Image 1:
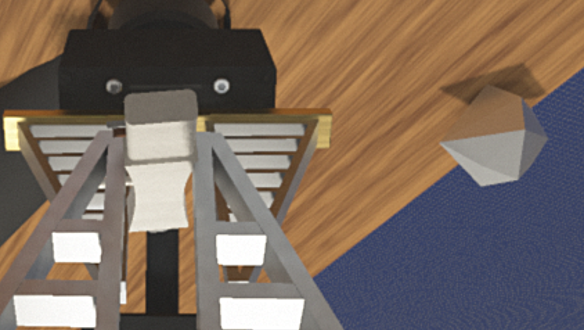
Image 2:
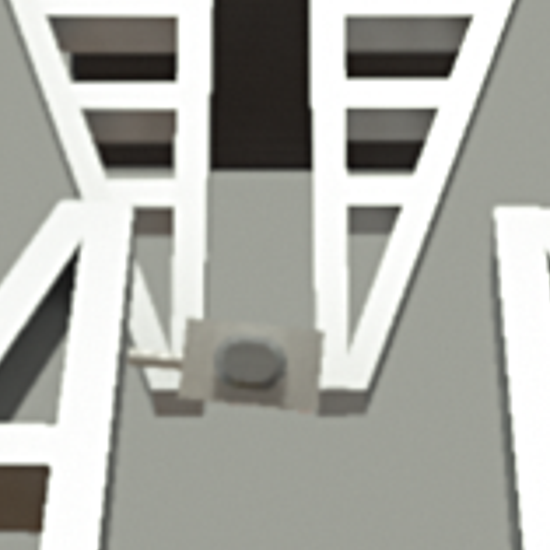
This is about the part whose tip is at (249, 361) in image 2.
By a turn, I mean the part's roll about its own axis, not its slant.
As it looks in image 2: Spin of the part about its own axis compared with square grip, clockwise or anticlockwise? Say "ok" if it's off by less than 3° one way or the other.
Clockwise
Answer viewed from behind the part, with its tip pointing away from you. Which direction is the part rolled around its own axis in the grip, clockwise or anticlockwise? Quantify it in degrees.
Anticlockwise, 6°
